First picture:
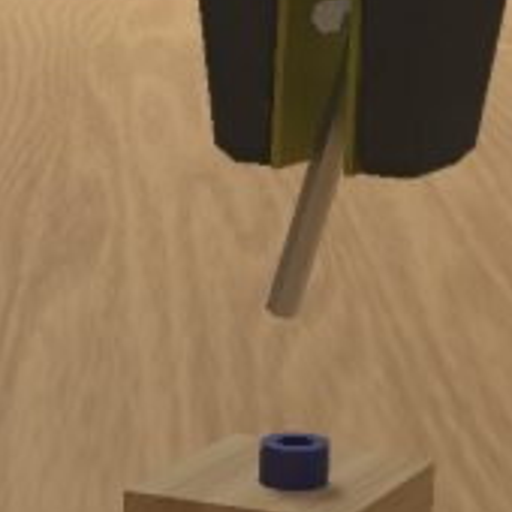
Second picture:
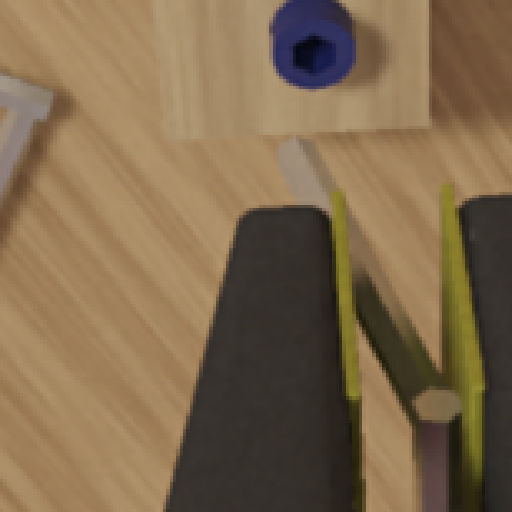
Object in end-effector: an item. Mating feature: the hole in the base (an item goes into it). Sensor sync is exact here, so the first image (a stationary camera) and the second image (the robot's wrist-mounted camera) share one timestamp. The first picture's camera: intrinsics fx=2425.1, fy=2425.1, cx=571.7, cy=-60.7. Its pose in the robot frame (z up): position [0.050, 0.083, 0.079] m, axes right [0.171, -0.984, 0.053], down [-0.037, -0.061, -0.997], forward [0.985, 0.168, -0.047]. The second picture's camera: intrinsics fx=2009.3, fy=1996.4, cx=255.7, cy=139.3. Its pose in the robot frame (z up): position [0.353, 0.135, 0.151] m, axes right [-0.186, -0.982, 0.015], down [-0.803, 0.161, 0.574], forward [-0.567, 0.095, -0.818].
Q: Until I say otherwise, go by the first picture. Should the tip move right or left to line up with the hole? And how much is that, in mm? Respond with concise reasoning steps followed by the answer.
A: Tip at (280, 314), hole at (295, 441)
Gap along the axis ≈ 12.0 mm
Pushed straight in, it lands at (274, 440)
Its miss has a component of 20.7 px left
Scale that way ≈ 10.66 px/mm
Offset = 20.7 / 10.66 = 1.9 mm
Answer: right, 1.9 mm
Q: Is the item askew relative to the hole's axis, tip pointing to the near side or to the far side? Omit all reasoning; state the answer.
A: far side
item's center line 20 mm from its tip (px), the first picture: (341, 114)
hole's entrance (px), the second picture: (313, 55)
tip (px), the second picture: (295, 151)
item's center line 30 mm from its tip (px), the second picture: (435, 419)
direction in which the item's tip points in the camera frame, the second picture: [-0.27, -0.54, 0.79]
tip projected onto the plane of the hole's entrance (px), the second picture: (290, 63)
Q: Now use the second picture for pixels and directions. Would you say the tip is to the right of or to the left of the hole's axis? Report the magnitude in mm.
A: left, 1.9 mm
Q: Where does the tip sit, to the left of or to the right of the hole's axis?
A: left
